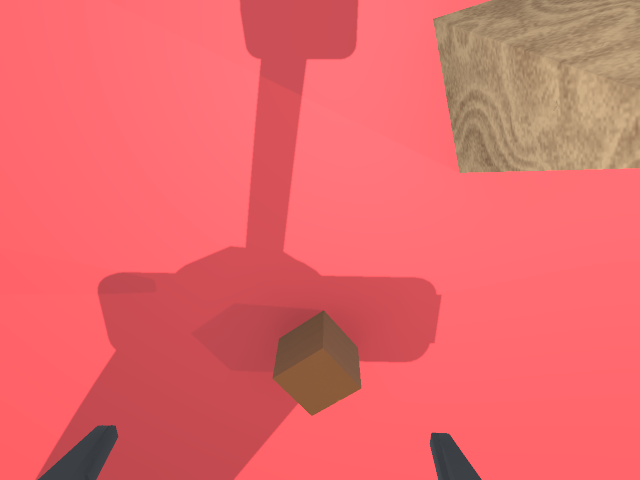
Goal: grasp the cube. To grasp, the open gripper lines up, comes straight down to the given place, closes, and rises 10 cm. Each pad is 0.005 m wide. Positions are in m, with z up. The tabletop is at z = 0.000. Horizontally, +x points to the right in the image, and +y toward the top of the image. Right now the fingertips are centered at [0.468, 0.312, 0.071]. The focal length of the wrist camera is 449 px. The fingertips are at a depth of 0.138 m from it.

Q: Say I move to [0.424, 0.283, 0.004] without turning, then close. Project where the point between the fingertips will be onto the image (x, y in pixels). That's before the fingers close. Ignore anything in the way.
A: [199, 360]

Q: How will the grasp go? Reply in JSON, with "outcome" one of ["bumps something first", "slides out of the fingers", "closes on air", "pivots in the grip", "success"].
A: {"outcome": "bumps something first"}
